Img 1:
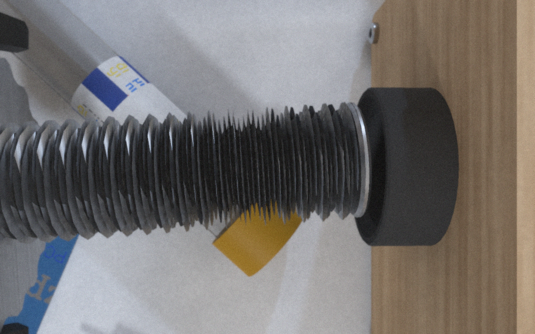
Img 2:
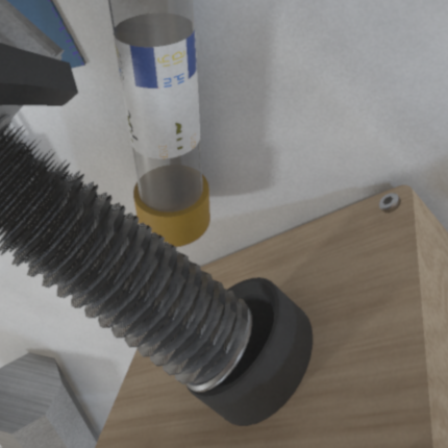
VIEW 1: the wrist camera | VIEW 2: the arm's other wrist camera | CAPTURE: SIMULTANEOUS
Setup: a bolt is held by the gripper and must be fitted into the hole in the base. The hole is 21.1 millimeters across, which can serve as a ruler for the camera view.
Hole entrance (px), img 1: (365, 166)
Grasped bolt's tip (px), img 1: (357, 159)
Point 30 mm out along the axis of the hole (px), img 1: (195, 166)
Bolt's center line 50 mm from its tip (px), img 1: (54, 180)
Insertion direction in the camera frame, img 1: [1.00, 0.00, 0.05]
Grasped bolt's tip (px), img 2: (219, 345)
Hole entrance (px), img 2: (229, 332)
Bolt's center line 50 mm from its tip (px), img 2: (15, 192)
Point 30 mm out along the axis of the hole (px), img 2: (128, 245)
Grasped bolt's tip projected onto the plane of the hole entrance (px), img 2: (227, 352)
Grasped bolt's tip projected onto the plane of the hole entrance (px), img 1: (372, 159)

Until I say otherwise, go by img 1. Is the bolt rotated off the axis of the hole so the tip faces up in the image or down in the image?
Up

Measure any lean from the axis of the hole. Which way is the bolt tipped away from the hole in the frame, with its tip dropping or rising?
rising

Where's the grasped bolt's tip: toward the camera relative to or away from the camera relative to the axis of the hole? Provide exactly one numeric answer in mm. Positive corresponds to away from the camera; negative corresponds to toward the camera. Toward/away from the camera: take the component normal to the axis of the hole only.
-4.8
